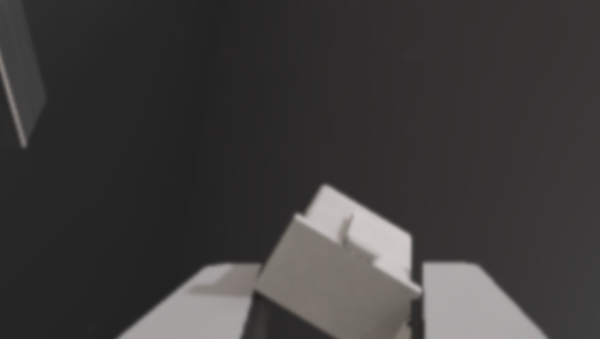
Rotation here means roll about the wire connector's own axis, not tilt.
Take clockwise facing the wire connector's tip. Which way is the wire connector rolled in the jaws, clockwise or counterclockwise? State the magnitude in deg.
Counterclockwise, 31 deg

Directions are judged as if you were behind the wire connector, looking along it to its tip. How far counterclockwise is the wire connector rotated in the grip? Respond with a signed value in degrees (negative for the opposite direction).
-31

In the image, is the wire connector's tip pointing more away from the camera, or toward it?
Away
